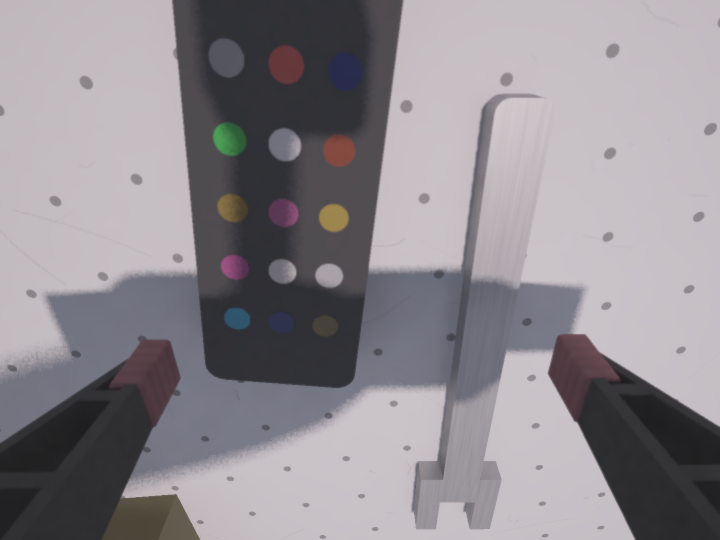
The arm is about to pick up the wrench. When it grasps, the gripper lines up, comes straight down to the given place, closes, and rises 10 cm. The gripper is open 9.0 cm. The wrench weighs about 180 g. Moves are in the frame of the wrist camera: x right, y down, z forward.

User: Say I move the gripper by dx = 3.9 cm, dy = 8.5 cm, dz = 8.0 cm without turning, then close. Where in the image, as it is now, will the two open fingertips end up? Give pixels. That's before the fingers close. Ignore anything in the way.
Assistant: (348, 518) and (559, 516)

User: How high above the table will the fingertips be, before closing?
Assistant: 0.4 cm

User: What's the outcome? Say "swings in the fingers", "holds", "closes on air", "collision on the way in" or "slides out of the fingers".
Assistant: holds

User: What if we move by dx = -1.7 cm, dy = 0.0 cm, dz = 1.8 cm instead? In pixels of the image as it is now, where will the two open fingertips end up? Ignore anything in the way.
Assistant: (143, 346) and (462, 341)

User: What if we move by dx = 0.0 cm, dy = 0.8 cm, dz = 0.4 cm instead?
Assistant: (183, 387) and (543, 382)
